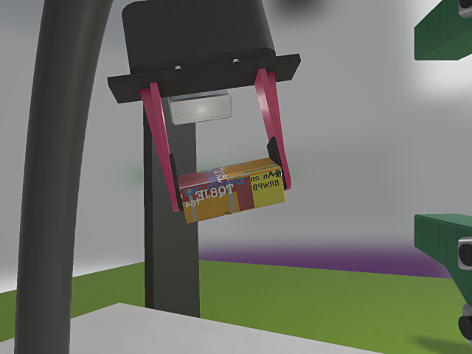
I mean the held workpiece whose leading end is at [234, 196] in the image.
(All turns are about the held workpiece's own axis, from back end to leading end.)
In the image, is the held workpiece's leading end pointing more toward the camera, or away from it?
Toward

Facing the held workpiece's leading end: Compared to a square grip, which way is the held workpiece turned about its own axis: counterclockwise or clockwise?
Counterclockwise
